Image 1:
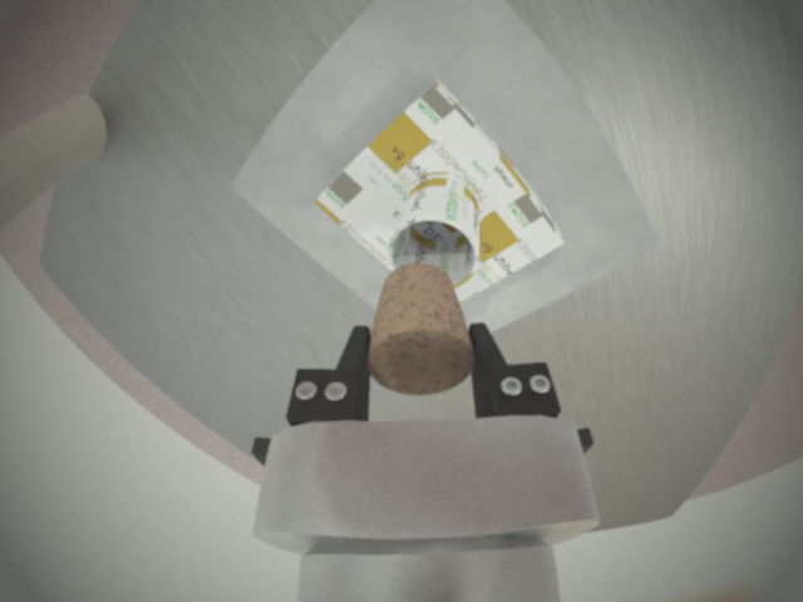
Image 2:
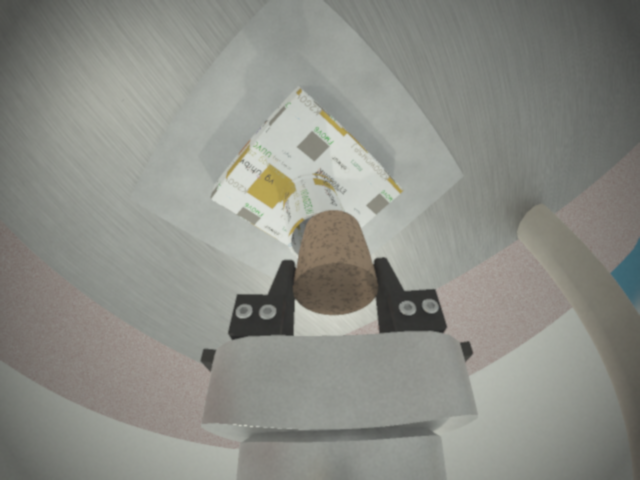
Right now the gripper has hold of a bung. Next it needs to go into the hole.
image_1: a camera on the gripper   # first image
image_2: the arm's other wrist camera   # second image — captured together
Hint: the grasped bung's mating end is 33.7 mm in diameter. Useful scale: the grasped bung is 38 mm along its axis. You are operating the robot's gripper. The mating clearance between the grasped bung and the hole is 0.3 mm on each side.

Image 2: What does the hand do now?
Swing the bung's back end 10.6° right, pivoting on its leading end. Shift the bung 7.2 mm left and 10.0 mm away from the camera. Then slide it straight in.

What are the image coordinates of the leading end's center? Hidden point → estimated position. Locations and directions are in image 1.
[417, 291]

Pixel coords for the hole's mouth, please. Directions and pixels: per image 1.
[432, 256]

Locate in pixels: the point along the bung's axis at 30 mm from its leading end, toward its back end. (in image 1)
[420, 347]

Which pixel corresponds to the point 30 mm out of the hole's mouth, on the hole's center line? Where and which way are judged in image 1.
[422, 307]

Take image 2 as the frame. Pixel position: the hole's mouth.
[321, 239]

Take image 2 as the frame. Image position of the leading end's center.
[332, 232]

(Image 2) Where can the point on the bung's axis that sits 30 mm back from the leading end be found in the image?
[335, 277]

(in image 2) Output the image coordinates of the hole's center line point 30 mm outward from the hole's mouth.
[332, 277]

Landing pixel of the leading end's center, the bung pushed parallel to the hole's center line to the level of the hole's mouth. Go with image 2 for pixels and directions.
[329, 222]

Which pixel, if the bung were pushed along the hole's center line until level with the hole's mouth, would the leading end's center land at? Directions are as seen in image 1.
[421, 277]

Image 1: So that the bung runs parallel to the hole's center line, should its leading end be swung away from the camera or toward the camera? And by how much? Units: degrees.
toward, 3.0°

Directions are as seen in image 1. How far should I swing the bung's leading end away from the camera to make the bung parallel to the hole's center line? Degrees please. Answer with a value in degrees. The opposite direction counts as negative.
-3.0

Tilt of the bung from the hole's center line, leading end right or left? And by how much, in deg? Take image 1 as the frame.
left, 10.2°
